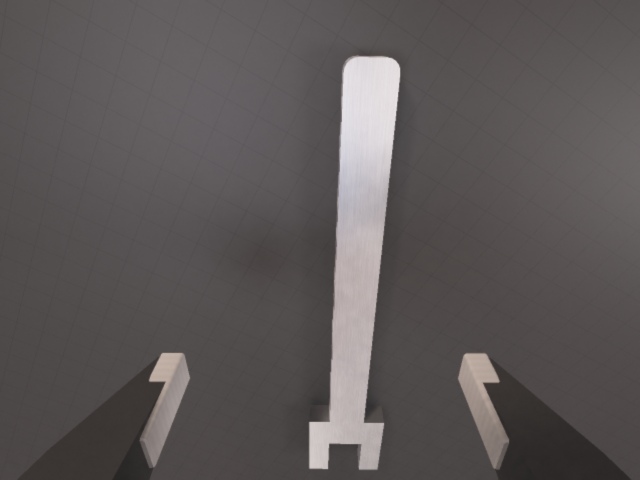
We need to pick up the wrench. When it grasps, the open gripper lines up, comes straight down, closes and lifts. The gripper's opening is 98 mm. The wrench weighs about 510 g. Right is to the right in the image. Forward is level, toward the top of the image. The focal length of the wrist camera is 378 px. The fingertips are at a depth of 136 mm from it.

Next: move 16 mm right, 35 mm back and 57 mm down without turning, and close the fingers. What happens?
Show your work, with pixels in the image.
Open fingertips: (261, 331) and (444, 331)
Their height above the table: 2 mm
Way in: clear.
The fingers overlap it by 10 mm from their tips.
Width at the pads: 19 mm
Once gripped, the pads press on it head-on.
Weight: about 510 g
Center of mass: (351, 334), 2 mm horizontally from the middle of where it's gripped
The pads can hold that.
Answer: It's held firmly, and lifts cleanly.

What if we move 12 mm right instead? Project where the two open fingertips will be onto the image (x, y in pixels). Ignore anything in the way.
(219, 365) and (493, 366)

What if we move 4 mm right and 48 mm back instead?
(216, 448) and (450, 449)

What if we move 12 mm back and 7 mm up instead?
(187, 404) and (460, 405)
